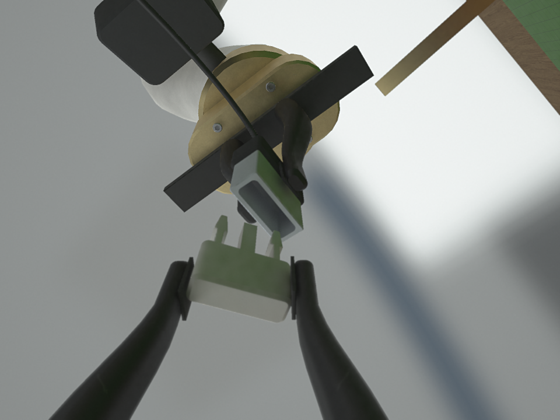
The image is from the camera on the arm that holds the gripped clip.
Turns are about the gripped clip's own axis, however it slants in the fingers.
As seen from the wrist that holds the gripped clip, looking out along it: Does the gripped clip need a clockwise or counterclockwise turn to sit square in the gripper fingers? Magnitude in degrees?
19.4° counterclockwise
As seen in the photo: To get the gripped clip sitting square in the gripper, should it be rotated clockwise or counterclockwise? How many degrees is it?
19.4° counterclockwise
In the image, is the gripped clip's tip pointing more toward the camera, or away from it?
away
